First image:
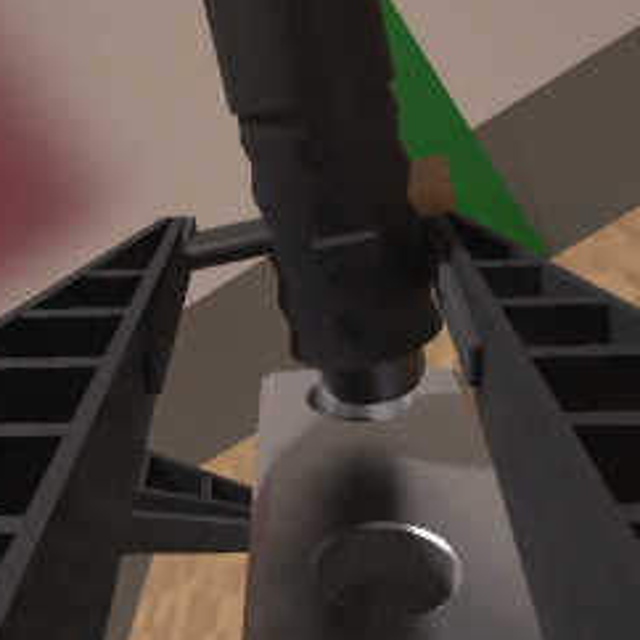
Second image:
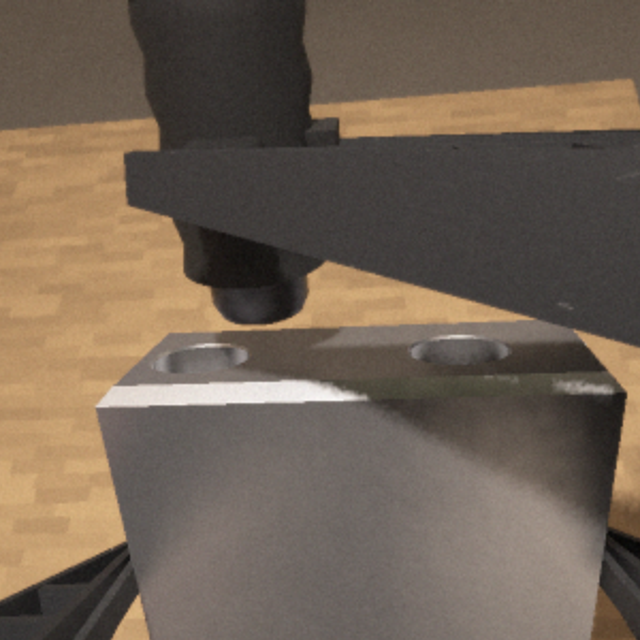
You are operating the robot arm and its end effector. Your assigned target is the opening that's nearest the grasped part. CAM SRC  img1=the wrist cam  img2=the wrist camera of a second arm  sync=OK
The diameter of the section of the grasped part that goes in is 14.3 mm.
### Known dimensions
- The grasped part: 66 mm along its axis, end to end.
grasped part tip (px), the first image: (376, 382)
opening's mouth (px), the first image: (357, 396)
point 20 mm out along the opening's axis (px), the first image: (355, 266)
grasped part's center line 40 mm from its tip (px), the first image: (311, 92)
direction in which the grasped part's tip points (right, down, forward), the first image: [0.22, 0.96, 0.20]
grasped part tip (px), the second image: (262, 307)
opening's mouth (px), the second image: (201, 357)
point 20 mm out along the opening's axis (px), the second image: (180, 216)
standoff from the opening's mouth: 7 mm
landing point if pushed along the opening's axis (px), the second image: (267, 352)
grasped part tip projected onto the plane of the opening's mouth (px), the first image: (376, 429)

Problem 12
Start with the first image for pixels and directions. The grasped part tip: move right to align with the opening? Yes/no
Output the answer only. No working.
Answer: no

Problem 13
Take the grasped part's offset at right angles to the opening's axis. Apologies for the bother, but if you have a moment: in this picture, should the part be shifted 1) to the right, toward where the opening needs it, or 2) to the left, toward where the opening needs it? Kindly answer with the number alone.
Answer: 2

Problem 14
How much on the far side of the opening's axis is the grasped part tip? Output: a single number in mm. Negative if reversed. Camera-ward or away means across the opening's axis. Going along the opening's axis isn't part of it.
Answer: -10

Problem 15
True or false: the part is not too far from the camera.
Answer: True

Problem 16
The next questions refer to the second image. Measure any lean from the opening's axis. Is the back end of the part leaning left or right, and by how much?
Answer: Left, 2.9°

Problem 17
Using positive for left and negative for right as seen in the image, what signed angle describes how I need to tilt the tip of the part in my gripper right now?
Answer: 2.9°
